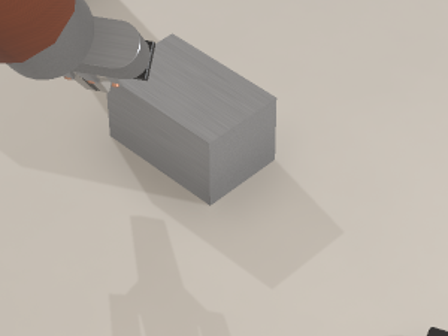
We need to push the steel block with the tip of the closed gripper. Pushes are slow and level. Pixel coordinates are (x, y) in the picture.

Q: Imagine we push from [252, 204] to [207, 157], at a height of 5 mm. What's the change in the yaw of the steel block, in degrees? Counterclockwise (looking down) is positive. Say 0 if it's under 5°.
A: 0
